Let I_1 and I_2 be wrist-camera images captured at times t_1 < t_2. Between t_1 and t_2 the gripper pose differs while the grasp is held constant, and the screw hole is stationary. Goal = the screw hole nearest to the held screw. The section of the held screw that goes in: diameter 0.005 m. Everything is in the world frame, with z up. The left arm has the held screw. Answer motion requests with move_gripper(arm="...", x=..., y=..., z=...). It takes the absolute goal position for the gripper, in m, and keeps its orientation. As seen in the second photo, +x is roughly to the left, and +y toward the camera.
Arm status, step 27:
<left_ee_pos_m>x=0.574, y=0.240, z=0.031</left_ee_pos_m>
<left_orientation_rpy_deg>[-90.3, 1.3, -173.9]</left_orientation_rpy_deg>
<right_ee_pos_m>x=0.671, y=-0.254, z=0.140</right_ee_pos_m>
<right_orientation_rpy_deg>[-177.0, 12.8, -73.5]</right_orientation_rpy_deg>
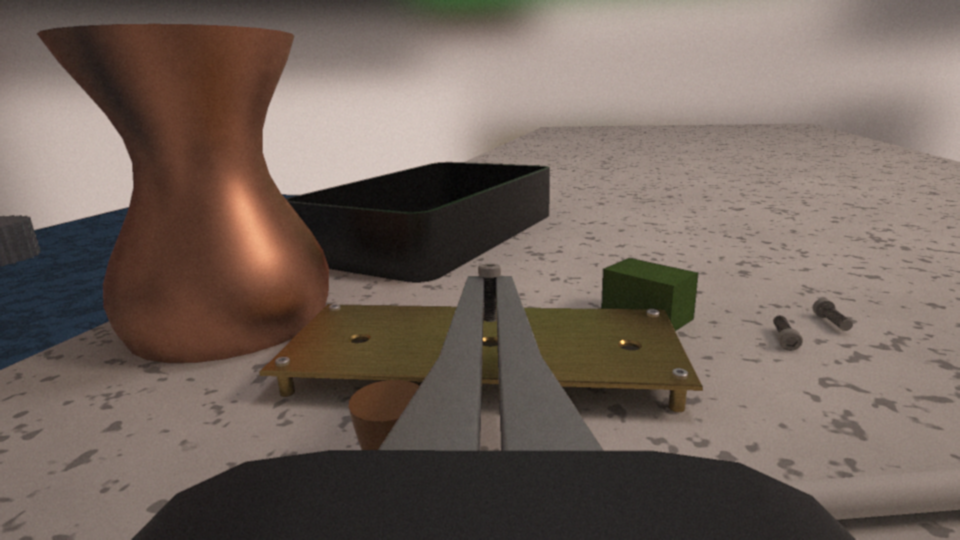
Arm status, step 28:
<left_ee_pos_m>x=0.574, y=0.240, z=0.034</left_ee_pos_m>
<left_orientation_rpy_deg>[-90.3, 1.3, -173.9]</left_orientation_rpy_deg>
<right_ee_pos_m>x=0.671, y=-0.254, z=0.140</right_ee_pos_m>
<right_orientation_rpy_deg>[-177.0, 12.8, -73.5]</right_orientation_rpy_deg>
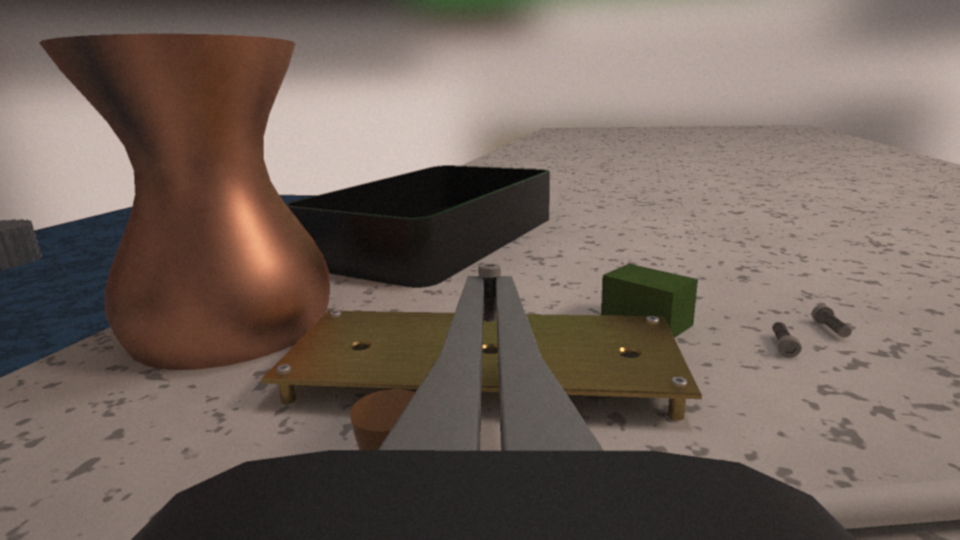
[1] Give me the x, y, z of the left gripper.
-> x=0.574, y=0.240, z=0.034
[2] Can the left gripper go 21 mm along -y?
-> move_gripper(arm="left", x=0.574, y=0.219, z=0.034)
